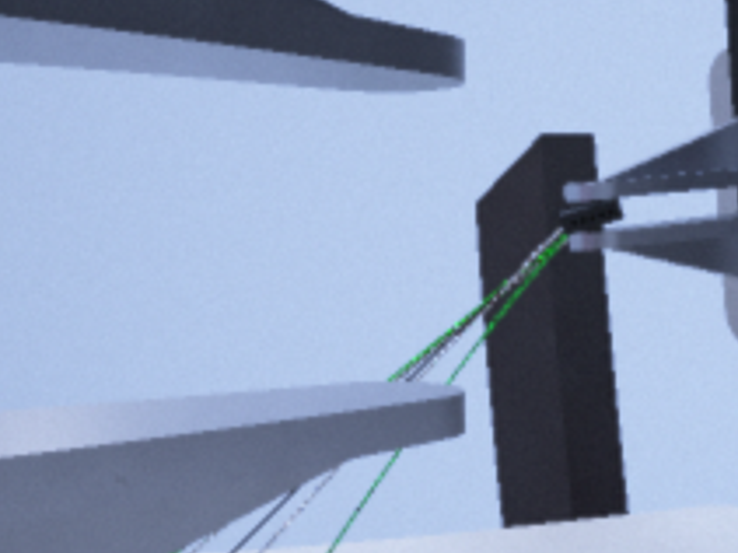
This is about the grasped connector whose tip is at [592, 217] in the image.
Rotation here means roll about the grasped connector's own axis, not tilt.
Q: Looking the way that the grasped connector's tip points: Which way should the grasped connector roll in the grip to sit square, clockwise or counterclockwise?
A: counterclockwise

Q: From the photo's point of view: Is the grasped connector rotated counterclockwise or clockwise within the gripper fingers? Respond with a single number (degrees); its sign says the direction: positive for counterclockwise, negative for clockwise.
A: 12

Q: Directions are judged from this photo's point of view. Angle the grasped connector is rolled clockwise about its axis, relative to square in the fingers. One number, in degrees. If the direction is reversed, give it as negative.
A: -12

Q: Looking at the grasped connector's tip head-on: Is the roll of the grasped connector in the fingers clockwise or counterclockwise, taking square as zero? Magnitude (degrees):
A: counterclockwise, 12°
